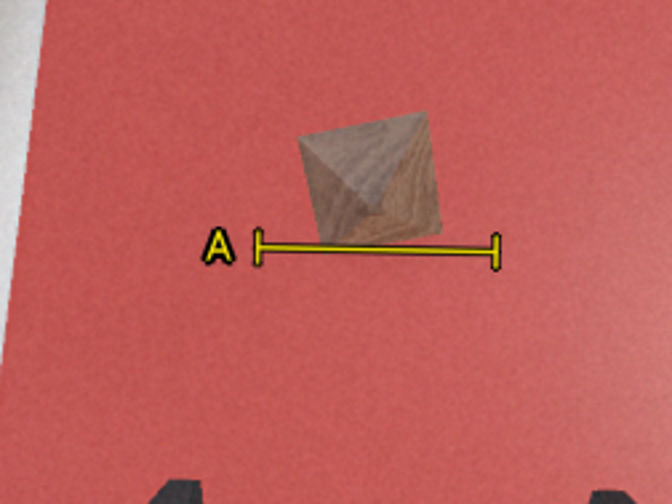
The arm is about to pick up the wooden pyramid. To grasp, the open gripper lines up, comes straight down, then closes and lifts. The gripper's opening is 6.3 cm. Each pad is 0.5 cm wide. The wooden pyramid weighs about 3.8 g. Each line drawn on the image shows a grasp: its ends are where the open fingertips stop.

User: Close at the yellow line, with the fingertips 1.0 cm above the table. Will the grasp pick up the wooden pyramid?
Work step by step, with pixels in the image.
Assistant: Open fingertips: [257, 247] and [496, 252]
Way in: clear.
Between the pads: nothing. They close 0.2 cm short of it.
Answer: No
